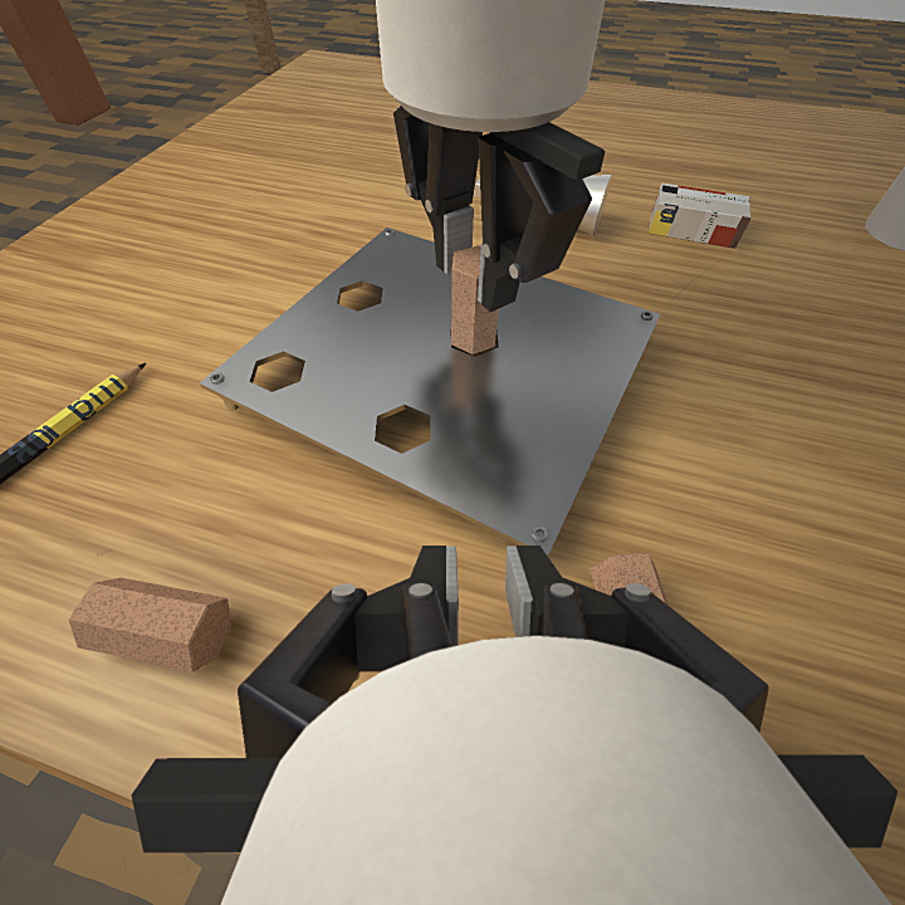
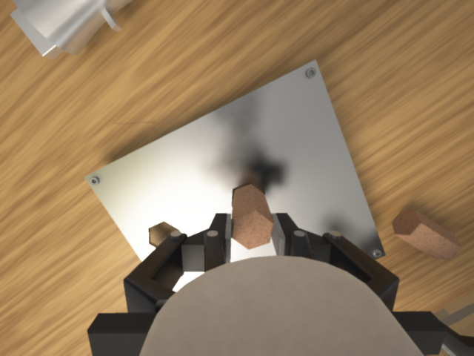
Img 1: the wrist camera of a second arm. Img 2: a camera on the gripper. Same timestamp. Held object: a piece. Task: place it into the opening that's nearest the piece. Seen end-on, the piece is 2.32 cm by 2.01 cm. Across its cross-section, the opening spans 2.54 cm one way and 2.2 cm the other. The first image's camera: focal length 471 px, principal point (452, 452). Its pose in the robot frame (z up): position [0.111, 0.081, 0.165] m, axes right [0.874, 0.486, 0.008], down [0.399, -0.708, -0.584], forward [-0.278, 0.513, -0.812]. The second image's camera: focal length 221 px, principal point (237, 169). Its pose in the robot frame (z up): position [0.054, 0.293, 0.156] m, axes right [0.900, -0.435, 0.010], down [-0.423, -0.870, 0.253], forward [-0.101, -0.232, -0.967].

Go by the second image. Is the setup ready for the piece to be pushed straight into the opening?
No. Roll the piece 5° counterclockwise, as seen from its back end. Then guide it straight in.
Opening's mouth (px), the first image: (474, 338)
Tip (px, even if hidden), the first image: (473, 338)
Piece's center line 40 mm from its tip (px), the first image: (477, 260)
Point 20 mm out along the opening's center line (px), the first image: (476, 302)
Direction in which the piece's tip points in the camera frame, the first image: [-0.01, 0.58, 0.81]
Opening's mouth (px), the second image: (248, 199)
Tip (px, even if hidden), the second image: (248, 199)
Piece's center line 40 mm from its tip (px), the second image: (252, 230)
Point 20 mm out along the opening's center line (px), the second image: (250, 212)
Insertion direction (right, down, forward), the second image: [-0.01, -0.25, 0.97]
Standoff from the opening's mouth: 0 mm
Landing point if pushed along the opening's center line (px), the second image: (248, 199)
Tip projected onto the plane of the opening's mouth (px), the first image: (473, 338)

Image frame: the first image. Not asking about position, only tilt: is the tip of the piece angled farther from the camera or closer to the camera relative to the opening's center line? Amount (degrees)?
0°
